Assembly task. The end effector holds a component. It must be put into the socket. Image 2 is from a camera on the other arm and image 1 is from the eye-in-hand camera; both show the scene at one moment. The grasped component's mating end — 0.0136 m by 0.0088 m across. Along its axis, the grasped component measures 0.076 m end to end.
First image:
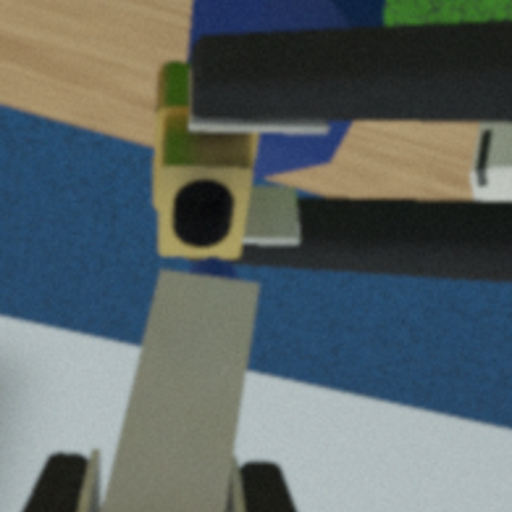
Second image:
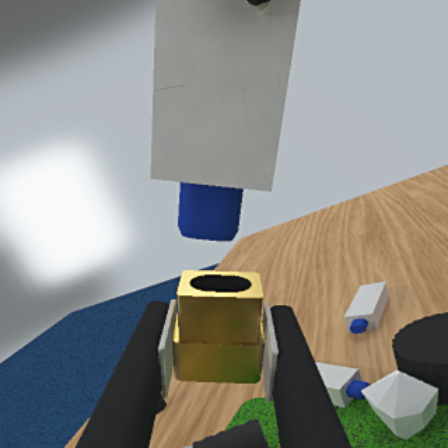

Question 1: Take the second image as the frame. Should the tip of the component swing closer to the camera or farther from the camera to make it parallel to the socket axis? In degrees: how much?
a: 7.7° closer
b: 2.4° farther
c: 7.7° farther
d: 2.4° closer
c

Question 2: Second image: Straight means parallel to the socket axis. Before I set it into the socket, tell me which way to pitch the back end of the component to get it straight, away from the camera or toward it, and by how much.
Toward the camera by 7.7°

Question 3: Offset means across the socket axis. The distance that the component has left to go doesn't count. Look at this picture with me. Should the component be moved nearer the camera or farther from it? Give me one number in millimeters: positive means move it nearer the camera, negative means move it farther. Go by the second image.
-2.2 mm

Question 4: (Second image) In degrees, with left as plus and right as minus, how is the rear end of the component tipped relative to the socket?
-4.4°

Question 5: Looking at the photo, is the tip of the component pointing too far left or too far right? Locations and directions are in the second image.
It's pointing too far left.

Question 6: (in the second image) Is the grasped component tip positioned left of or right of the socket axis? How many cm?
0.34 cm left

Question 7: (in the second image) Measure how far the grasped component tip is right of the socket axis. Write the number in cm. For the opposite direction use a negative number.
-0.34
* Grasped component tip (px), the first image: (213, 282)
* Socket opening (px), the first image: (202, 215)
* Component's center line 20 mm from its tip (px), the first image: (195, 372)
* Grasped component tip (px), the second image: (207, 237)
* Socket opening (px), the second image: (220, 283)
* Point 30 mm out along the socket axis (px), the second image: (225, 148)
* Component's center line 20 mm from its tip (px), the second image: (216, 137)
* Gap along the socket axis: 1.21 cm
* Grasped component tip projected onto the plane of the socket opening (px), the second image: (206, 286)
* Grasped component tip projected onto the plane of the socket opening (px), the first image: (214, 230)

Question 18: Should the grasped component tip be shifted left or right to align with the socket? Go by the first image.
Left

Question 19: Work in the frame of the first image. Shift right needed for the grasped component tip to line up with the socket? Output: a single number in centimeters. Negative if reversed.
-0.21
